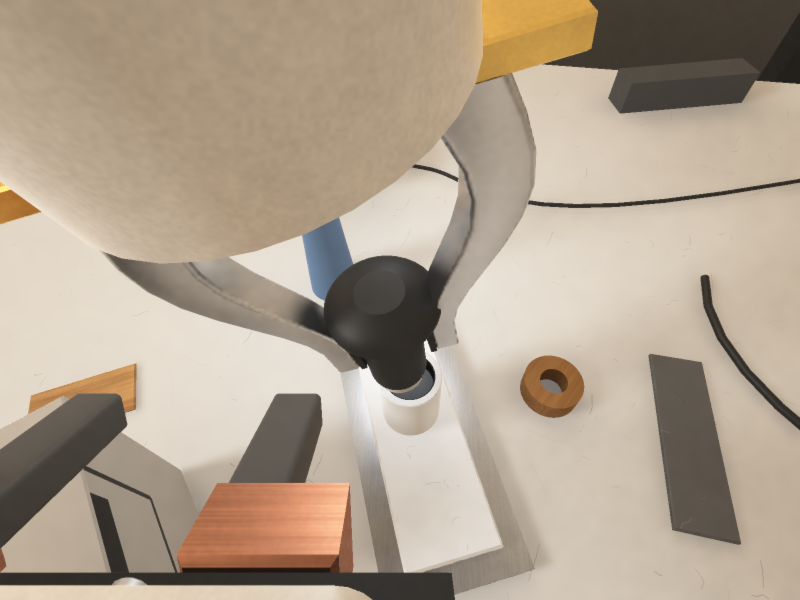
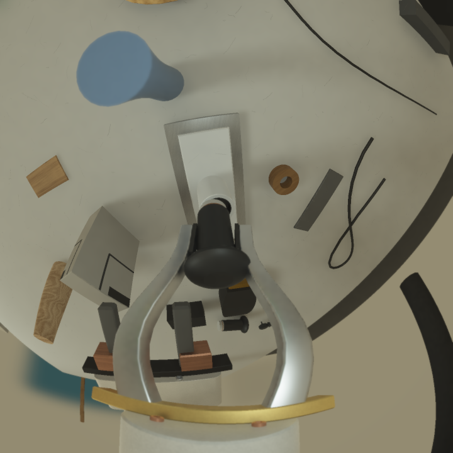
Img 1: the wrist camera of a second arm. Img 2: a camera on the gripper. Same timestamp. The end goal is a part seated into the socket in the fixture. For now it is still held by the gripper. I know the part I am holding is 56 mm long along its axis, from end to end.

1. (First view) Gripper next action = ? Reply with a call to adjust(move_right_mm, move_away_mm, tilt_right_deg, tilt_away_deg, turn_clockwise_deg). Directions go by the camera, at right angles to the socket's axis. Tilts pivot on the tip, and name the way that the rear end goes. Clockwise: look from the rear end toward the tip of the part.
adjust(3.6, -1.5, 4, 4, 0)
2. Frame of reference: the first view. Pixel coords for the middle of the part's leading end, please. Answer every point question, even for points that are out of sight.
(400, 370)
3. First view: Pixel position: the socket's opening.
(409, 375)
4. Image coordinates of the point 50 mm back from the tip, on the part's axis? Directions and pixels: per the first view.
(382, 303)
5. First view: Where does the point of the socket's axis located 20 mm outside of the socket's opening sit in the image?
(408, 350)
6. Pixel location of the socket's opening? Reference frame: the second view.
(217, 209)
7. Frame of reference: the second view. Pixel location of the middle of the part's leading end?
(212, 209)
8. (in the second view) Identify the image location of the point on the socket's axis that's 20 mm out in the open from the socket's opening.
(222, 227)
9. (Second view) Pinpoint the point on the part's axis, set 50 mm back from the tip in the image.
(217, 269)
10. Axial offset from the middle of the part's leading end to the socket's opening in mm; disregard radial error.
1.9 mm
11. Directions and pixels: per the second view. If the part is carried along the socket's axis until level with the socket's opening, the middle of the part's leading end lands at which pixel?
(212, 208)
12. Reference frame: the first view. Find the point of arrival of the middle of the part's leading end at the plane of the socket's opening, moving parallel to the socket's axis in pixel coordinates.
(400, 373)
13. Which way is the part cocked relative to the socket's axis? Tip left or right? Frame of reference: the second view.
Right
